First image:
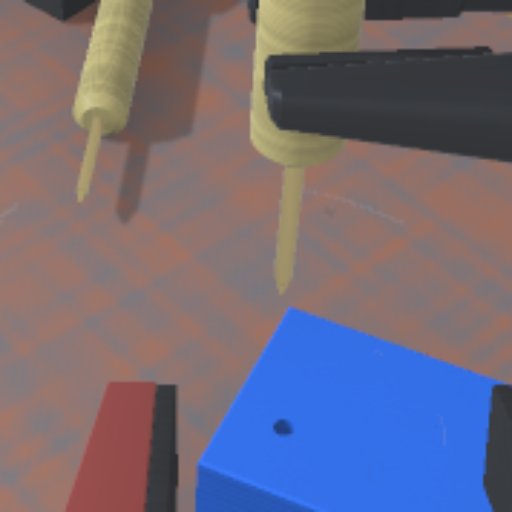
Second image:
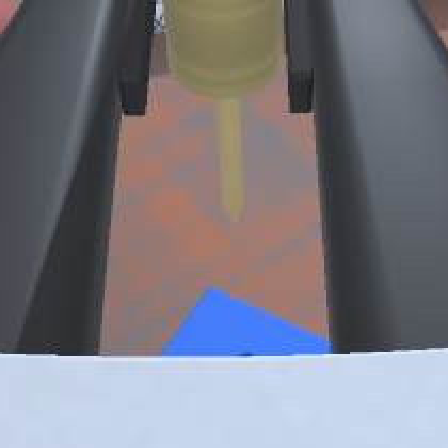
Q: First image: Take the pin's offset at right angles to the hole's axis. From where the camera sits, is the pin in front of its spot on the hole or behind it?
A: in front
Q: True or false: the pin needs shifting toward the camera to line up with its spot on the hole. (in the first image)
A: False
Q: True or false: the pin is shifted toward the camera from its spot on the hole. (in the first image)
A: True
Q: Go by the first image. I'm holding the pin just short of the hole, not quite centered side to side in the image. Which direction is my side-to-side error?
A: Leftward.
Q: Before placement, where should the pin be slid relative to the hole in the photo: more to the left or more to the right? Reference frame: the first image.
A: It should be slid more to the right.
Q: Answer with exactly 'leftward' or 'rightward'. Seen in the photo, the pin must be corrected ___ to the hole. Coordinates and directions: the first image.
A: rightward
